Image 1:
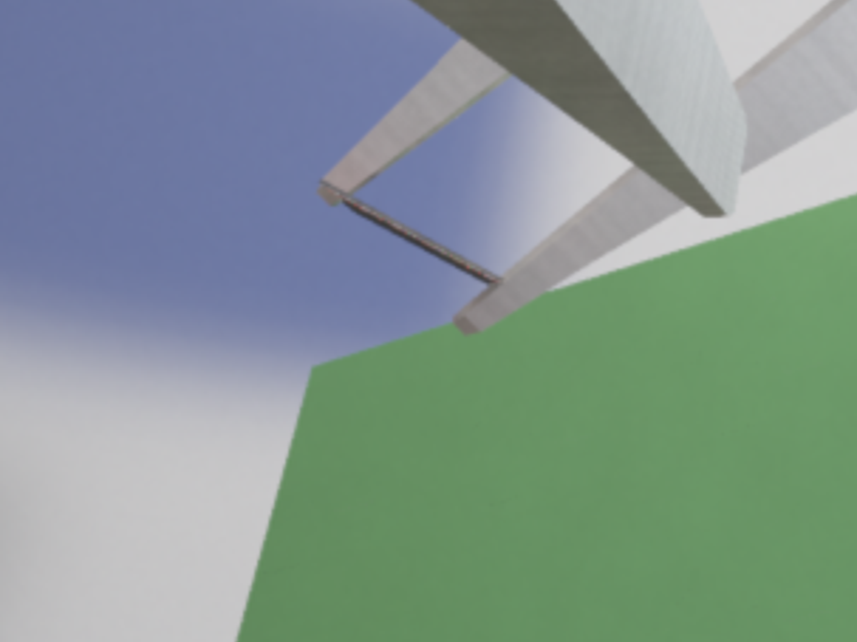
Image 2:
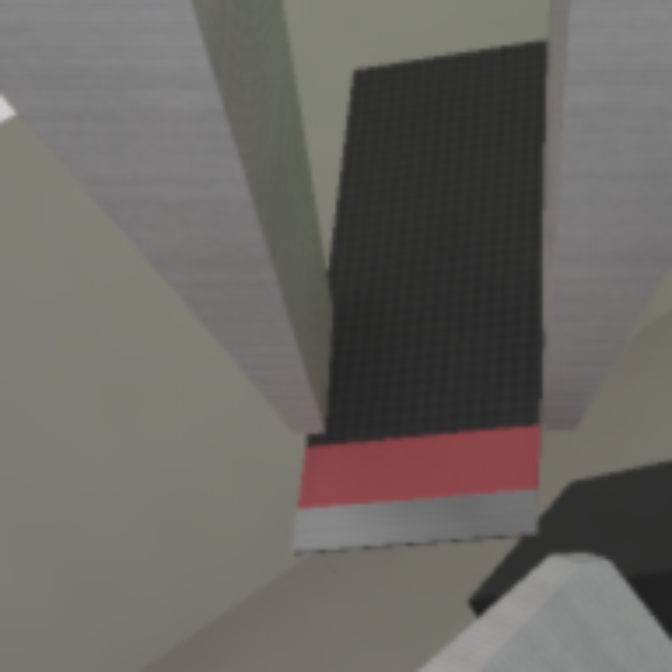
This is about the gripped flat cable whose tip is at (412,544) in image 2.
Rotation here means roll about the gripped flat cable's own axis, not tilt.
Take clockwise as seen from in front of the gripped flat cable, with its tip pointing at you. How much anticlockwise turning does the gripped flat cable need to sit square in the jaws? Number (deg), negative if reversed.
-15.4
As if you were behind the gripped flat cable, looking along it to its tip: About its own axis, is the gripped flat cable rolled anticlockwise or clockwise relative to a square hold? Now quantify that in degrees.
clockwise, 15.4°
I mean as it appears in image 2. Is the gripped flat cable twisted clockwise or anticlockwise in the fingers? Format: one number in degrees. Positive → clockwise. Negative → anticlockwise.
-15.4
